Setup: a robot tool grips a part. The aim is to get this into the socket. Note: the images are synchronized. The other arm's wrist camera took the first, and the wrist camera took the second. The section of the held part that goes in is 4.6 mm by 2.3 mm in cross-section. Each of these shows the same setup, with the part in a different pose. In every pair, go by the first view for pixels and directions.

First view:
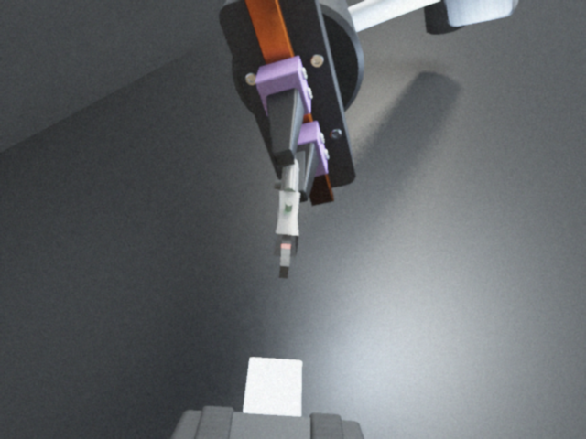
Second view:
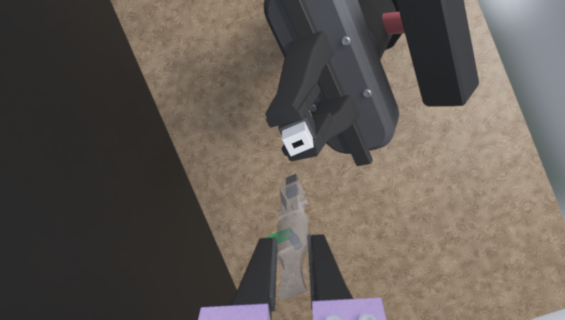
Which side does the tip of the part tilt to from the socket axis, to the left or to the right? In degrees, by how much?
0°
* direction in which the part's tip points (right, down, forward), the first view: [-0.03, 0.63, -0.78]
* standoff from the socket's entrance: 30 mm

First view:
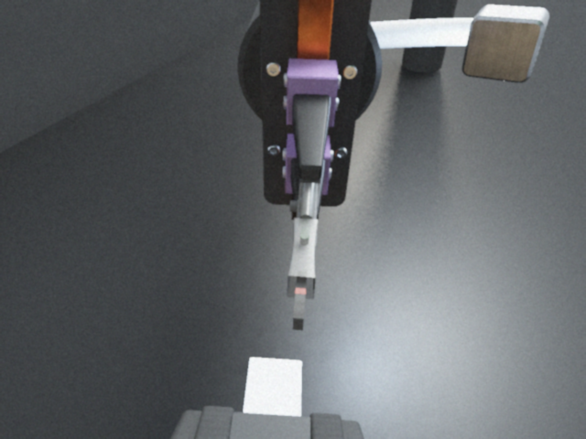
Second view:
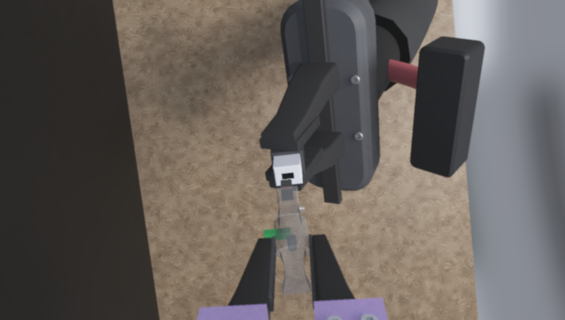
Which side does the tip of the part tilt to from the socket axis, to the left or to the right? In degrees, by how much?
left, 2°
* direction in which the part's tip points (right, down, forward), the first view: [-0.08, 0.68, -0.73]
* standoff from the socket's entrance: 12 mm

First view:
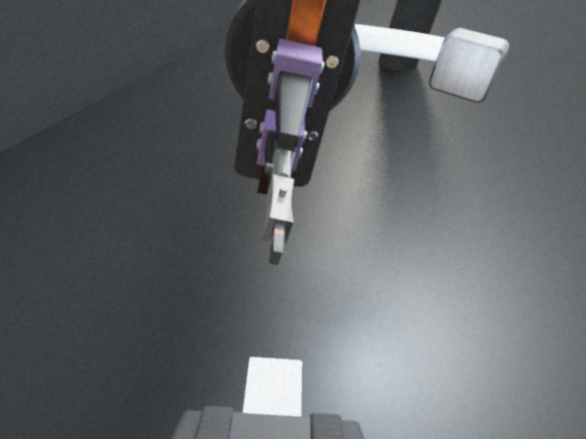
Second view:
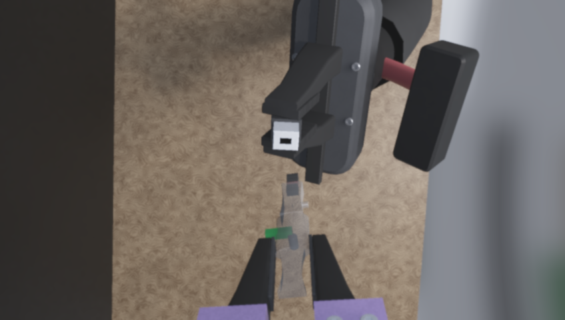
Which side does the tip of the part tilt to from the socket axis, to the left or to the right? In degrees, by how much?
right, 1°
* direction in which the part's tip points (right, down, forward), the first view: [-0.01, 0.63, -0.77]
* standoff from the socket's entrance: 28 mm

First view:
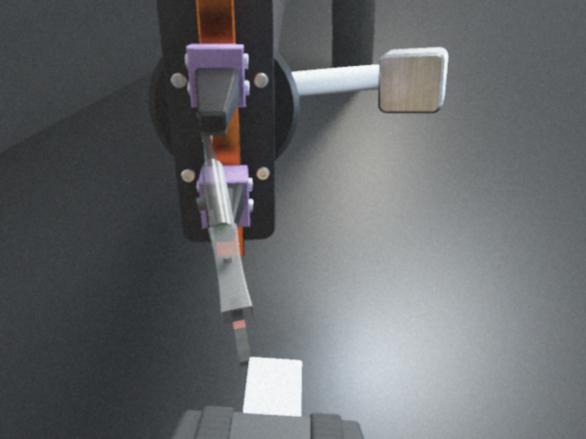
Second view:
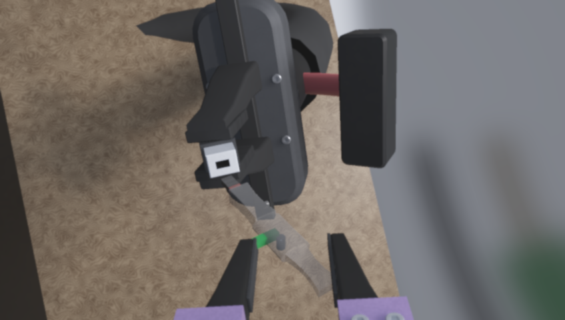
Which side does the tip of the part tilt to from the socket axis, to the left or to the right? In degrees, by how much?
right, 17°
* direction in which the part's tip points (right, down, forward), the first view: [0.23, 0.85, -0.48]
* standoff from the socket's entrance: 2 mm

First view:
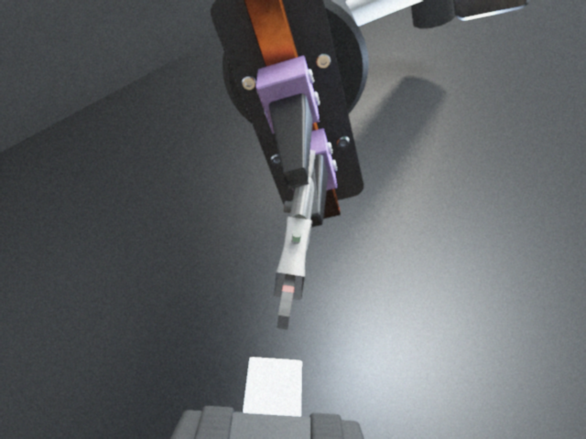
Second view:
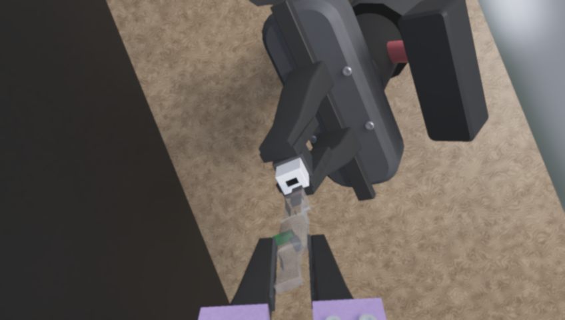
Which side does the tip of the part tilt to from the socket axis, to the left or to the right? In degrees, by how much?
left, 5°
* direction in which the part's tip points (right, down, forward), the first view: [-0.11, 0.63, -0.77]
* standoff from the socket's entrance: 10 mm

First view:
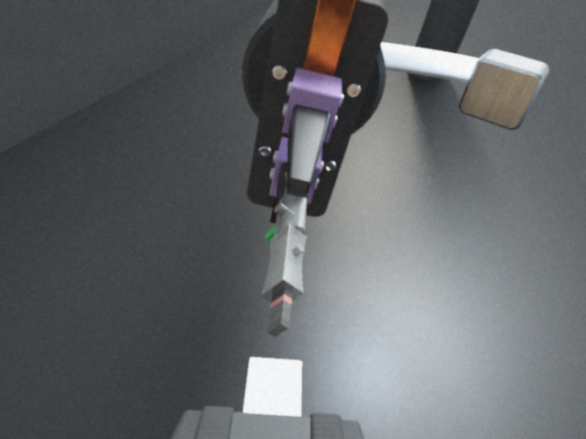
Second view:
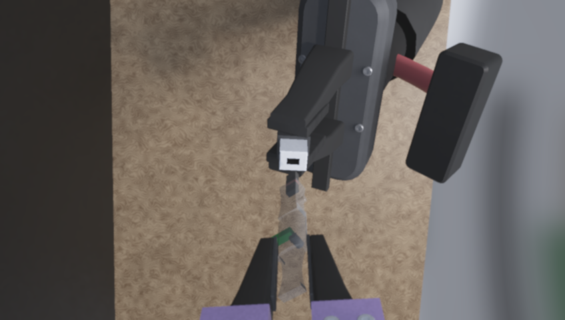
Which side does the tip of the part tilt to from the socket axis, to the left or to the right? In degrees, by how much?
left, 2°
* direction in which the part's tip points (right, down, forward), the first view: [-0.07, 0.63, -0.77]
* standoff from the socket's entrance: 10 mm
